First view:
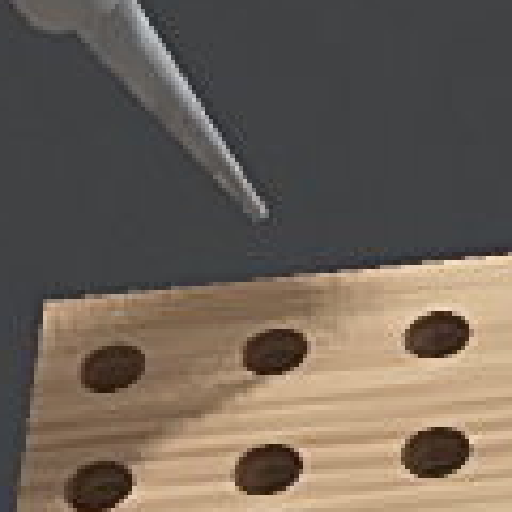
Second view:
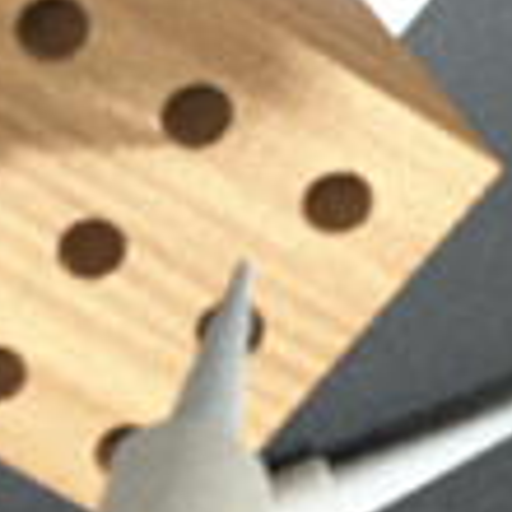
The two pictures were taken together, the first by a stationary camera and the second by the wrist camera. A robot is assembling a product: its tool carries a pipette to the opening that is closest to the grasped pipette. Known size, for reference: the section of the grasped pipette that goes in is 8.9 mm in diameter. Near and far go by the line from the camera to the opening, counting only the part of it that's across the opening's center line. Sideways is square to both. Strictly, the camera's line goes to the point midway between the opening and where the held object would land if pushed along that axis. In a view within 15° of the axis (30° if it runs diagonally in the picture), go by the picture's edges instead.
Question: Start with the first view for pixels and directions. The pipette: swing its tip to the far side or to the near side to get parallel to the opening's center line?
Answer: Near side

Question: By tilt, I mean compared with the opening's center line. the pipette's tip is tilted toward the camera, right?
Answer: no

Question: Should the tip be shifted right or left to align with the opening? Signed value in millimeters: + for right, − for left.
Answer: -2

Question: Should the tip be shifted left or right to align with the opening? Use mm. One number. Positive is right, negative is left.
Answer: -2

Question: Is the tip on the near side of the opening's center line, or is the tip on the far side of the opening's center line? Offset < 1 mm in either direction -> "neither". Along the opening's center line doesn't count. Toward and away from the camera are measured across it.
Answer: Near side

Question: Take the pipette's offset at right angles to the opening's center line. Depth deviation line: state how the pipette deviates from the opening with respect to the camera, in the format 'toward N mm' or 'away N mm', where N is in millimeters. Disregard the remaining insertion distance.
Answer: toward 6 mm

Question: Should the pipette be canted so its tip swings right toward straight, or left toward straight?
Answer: Left

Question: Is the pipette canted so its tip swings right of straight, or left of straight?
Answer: Right
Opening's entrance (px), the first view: (274, 351)
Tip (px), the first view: (260, 214)
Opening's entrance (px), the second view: (196, 116)
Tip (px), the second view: (244, 266)
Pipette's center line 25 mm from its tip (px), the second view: (218, 367)
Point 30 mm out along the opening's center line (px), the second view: (247, 218)
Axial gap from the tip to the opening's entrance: 30 mm
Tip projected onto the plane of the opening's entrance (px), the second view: (194, 160)
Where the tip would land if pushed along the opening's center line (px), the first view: (299, 375)
